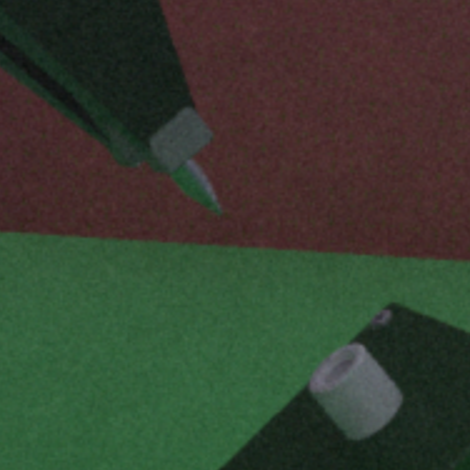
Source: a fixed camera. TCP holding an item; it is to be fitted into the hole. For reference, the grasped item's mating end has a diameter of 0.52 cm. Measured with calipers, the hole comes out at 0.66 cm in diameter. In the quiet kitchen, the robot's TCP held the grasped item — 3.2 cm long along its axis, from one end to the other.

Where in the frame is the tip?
[221, 214]

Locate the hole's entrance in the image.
[335, 367]

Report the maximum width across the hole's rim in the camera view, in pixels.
36 px

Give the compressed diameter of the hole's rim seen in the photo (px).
14 px

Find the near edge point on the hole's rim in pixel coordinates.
[339, 373]

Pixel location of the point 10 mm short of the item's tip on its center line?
[187, 174]

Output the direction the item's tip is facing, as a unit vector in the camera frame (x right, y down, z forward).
[0.62, 0.76, 0.19]

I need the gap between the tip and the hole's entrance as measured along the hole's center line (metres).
0.036 m

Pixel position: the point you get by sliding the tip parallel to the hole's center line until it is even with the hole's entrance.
[337, 355]

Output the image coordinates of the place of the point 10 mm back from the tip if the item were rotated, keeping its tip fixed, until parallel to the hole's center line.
[188, 174]

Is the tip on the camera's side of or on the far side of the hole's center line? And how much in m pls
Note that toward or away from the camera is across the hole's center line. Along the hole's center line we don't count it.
far side, 0.004 m

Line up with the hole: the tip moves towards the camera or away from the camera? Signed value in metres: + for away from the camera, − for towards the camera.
-0.004
